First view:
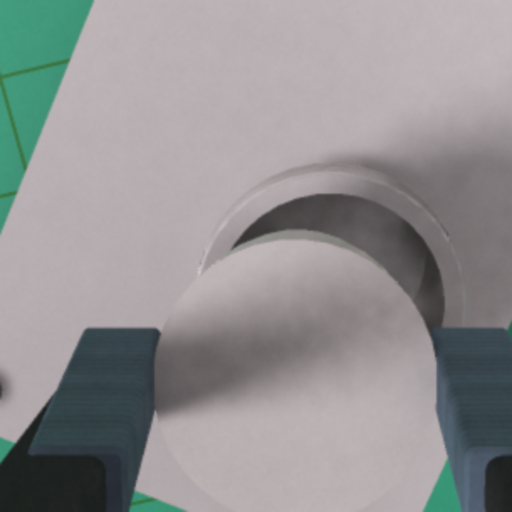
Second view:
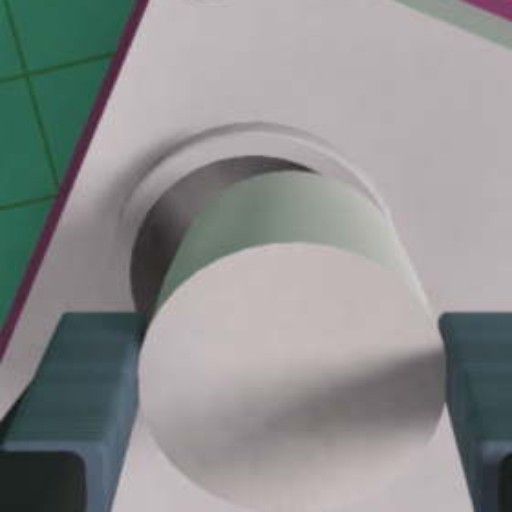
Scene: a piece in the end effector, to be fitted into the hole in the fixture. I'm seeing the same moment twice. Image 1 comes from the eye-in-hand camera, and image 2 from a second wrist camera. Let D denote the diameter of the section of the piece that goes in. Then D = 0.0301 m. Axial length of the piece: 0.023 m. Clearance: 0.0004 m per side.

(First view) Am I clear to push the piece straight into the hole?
No. Tilt the piece's rear end 8° away from the camera, pivoting on its leading end. Move the piece 4.5 mm right and 1.8 mm towards the camera. Then guide it straight in.
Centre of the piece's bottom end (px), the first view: (297, 333)
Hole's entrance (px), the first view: (330, 305)
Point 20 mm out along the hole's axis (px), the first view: (335, 363)
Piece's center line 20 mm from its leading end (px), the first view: (295, 375)
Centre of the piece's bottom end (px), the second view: (290, 275)
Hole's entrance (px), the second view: (254, 276)
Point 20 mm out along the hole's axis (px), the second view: (249, 342)
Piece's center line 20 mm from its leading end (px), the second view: (292, 367)
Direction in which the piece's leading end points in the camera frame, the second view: [-0.01, -0.29, 0.96]
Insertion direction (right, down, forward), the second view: [0.00, -0.17, 0.99]
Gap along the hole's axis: 4.9 mm
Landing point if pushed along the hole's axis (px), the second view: (290, 260)
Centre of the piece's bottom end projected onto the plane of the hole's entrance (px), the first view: (297, 319)
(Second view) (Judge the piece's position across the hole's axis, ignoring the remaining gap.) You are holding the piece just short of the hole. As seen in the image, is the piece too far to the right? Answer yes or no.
Yes
